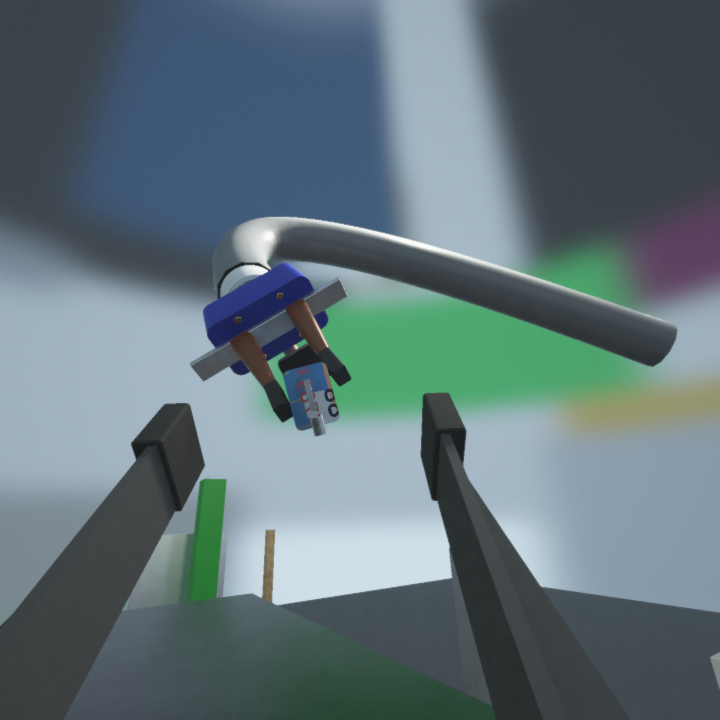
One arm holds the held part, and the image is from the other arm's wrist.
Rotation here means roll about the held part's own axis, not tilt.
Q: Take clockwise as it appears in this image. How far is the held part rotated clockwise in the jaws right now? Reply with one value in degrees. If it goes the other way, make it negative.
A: +17.3
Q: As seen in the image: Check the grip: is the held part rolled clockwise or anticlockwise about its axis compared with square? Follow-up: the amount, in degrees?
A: 17.3° clockwise
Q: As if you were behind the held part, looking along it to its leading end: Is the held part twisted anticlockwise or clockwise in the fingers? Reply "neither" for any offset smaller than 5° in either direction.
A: anticlockwise
